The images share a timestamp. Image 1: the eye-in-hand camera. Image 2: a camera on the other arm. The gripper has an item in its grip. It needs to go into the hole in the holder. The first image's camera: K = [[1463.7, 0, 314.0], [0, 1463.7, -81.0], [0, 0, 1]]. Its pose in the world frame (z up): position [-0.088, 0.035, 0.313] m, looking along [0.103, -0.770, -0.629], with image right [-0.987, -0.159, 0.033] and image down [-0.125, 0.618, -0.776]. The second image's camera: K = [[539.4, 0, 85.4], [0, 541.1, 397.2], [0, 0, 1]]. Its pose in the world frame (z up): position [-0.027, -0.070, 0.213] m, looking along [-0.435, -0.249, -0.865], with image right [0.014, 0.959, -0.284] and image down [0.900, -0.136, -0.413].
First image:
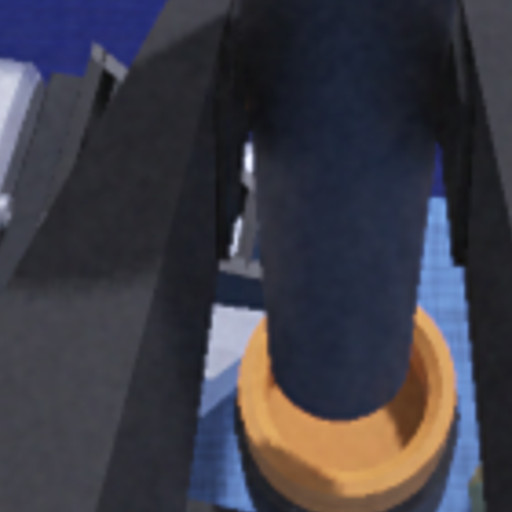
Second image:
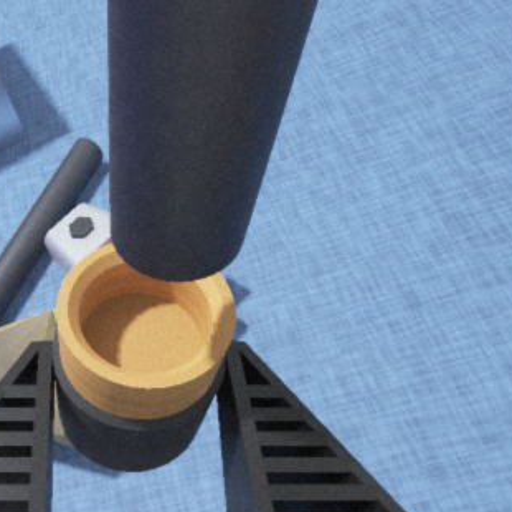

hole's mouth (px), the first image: x=346, y=382
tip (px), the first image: x=339, y=350
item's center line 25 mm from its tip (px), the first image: x=341, y=267
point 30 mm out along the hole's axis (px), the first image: x=348, y=304
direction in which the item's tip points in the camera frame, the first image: [0.01, 0.61, 0.79]
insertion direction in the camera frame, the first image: [0.01, 0.57, 0.82]
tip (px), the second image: x=176, y=228
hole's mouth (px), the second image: x=145, y=308
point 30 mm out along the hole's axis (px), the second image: x=171, y=156
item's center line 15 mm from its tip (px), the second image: x=191, y=128
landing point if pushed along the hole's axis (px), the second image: x=159, y=311
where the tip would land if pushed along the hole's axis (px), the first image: x=339, y=397

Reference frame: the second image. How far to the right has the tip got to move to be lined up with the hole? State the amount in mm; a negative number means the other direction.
-2.3

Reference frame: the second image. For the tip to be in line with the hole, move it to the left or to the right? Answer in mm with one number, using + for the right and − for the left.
-2.3

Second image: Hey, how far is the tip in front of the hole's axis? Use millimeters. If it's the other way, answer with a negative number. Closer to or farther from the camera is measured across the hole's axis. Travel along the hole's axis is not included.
0.3

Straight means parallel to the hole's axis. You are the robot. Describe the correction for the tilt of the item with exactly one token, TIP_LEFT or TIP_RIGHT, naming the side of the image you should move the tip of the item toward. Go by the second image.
TIP_LEFT

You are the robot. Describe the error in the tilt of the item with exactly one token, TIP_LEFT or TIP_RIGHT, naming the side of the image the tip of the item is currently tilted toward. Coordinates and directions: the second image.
TIP_RIGHT
